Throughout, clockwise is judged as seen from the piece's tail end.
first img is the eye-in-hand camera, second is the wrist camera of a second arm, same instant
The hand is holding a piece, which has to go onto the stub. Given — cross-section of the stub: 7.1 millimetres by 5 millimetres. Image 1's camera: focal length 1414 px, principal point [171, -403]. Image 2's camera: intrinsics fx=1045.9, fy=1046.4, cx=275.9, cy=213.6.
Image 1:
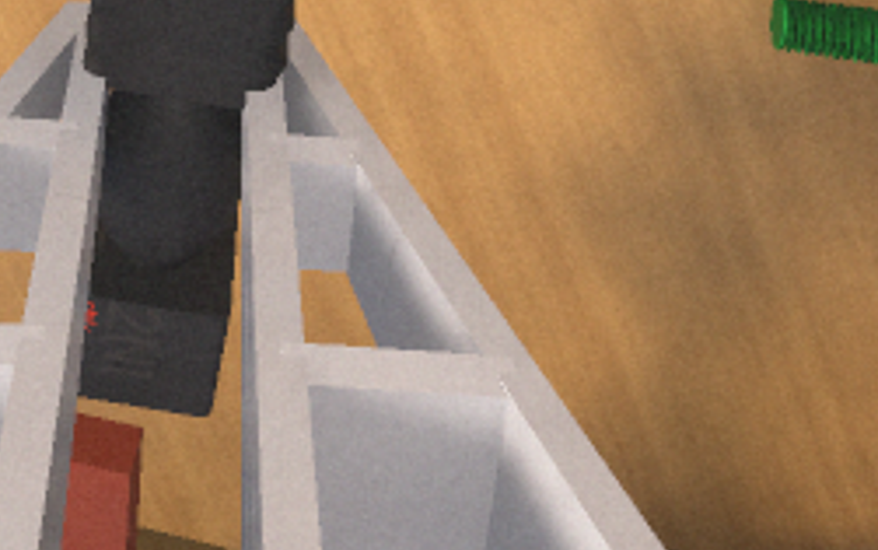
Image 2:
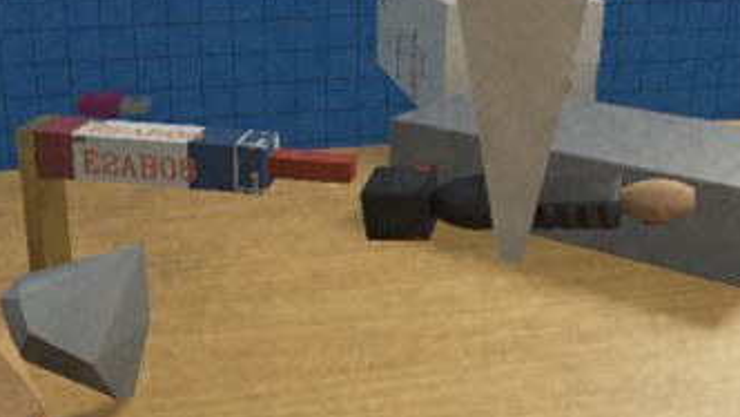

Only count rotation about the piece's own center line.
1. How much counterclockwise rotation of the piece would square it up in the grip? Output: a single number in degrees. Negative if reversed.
+3
